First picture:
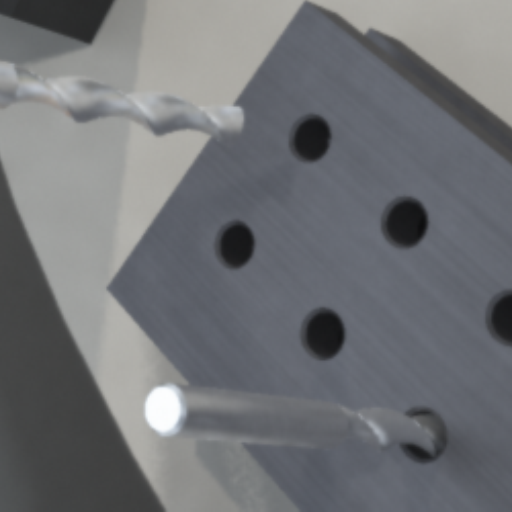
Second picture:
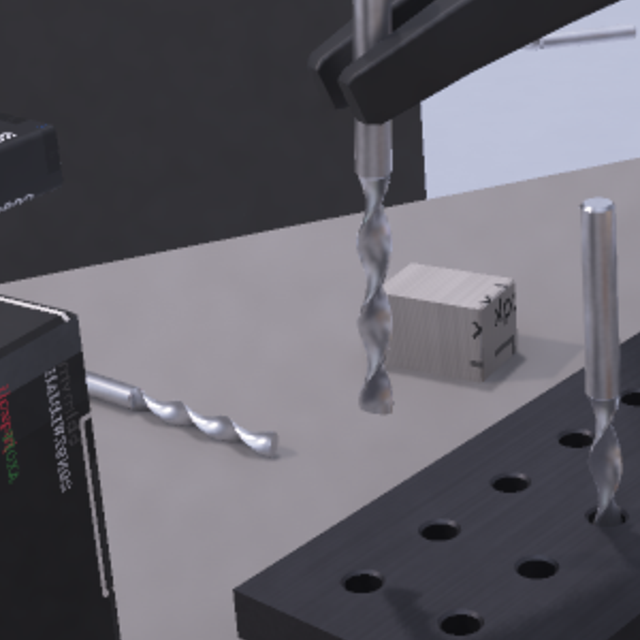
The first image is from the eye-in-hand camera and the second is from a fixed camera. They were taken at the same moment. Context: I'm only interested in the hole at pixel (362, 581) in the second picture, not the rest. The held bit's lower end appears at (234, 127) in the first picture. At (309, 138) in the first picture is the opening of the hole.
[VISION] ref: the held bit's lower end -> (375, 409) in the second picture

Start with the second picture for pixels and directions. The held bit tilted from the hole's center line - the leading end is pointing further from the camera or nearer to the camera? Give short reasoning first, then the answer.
If it were straight, the held bit would be seen about 63° from end-on
It's seen about 59° from end-on
Its back end leans 63 - 59 = 4° nearer to the camera, so its leading end points further from the camera
So: Further
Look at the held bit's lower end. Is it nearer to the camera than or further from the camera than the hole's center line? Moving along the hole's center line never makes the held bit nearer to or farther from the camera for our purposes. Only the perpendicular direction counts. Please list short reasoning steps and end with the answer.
The second picture: leading end at (375, 409), hole at (362, 581)
The first picture: leading end at (234, 127), hole at (309, 138)
Let g be the gap along the axis, d the offset away from the second picture's camera, and s the offset to the right in the second picture
s ≈ 3.2 mm
In the second picture it looks 20.7 mm out along the axis: 0.85 g + 0.53 d = 20.7
In the first picture it looks 7.4 mm out along the axis: 0.55 g - 0.77 d - 0.31 s = 7.4
Solving: g = 21.6 mm, d = 4.5 mm
So: Further
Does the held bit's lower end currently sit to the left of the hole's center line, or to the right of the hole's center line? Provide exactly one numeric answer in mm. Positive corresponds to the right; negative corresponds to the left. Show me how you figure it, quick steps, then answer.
Leading end at (375, 409), hole at (362, 581)
Gap along the axis ≈ 21.6 mm
Pushed straight in, it lands at (387, 560)
Its miss has a component of 25.6 px to the right
Scale that way ≈ 7.91 px/mm
Offset = 25.6 / 7.91 = 3.2 mm
So: 3.2
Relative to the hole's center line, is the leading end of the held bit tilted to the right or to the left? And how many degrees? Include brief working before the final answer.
Leading end at (375, 409)
50 mm back along its center line: (372, 29)
If it were straight, that would be at (346, 20)
The difference has a component of 24.6 px to the right
At about 8.81 px/mm, that's 24.6 / 8.81 = 2.8 mm
Its back end leans asin(2.8 / 50) = 3° that way, so its leading end points to the left
So: Left, 3°
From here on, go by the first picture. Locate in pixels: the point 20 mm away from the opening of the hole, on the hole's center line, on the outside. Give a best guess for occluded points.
(206, 105)
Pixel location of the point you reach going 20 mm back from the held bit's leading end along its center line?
(98, 103)
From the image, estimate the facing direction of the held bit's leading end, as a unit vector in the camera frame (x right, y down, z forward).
[0.75, 0.18, 0.64]
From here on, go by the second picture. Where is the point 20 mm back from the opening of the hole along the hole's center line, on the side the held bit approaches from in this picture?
(351, 440)
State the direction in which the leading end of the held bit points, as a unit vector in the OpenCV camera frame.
[0.05, 0.91, 0.42]
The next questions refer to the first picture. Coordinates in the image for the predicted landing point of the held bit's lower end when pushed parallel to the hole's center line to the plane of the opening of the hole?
(346, 162)
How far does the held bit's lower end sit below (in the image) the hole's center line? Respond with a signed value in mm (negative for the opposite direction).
1.3
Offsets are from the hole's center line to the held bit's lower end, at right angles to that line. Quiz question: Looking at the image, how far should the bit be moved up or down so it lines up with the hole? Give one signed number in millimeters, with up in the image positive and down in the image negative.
+1.3 mm
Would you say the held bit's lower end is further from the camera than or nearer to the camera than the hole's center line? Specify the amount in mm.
Nearer, 5.4 mm
